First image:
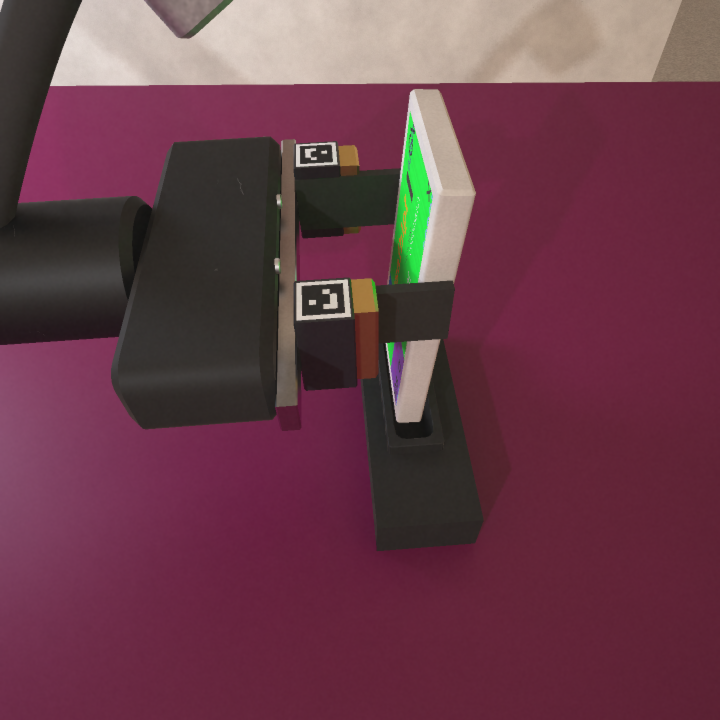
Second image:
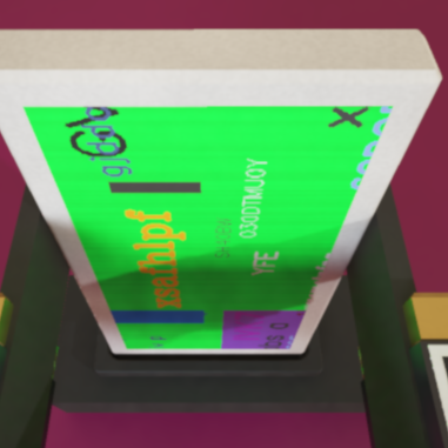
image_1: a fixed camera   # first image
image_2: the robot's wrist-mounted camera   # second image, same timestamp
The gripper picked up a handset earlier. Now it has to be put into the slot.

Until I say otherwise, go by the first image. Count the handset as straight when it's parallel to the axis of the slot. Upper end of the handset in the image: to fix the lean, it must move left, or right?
left
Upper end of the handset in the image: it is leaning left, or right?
right
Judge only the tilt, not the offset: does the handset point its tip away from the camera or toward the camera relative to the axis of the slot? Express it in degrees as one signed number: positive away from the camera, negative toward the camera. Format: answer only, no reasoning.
-0.7
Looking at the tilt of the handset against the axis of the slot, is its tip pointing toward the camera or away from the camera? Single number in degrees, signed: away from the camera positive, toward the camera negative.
-0.7
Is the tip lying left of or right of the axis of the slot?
left
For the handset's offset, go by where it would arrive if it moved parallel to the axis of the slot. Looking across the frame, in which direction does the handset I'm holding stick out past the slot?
To the left.
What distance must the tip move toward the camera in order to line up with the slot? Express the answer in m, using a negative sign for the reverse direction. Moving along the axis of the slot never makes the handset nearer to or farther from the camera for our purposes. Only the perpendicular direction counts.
0.000
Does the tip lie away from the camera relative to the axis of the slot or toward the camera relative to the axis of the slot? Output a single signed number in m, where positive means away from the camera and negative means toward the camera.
0.000
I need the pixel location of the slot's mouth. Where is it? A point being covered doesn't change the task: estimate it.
(406, 376)
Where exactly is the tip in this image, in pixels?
(400, 368)
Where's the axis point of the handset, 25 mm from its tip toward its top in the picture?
(406, 330)
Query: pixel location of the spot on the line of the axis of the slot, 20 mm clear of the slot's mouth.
(408, 348)
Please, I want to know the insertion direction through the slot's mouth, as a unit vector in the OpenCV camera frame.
[0.02, 0.63, 0.78]
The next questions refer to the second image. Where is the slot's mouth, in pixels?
(208, 333)
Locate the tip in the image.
(208, 337)
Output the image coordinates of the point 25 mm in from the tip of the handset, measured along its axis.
(208, 306)
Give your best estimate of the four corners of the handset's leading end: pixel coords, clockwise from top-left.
(119, 324), (297, 324), (300, 350), (116, 350)
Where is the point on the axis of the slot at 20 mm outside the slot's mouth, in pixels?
(208, 314)
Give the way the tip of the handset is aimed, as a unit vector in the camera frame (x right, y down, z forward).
[0.00, 0.61, 0.79]
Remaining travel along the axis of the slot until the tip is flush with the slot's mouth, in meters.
0.006 m
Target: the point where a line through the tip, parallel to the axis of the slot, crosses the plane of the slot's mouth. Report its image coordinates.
(208, 342)
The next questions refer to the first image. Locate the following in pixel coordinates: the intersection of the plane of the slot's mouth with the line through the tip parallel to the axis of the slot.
(399, 377)
